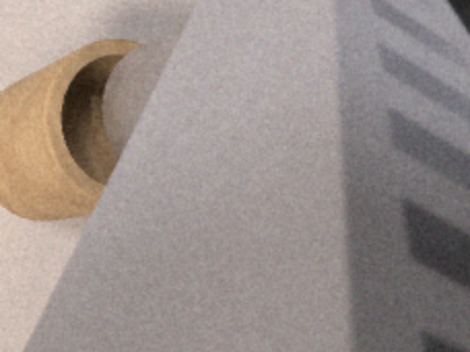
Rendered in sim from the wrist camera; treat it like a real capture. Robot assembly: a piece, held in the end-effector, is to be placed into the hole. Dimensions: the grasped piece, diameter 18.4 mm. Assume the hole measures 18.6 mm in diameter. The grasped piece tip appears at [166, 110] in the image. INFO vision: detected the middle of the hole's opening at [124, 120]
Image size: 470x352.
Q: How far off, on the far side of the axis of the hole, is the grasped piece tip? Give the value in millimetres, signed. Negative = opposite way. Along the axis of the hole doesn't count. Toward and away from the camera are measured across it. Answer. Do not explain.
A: 3
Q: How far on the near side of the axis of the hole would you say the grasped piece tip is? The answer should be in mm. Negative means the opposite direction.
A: -3
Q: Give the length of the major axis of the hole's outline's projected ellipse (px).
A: 137
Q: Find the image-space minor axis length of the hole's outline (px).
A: 121
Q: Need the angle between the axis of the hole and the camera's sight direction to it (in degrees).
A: 28
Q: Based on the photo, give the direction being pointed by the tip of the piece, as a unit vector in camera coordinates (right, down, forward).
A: [-0.47, 0.23, 0.86]
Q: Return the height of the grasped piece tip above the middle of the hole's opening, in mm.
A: 7
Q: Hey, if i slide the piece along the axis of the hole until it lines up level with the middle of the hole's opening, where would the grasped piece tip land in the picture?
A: [141, 119]
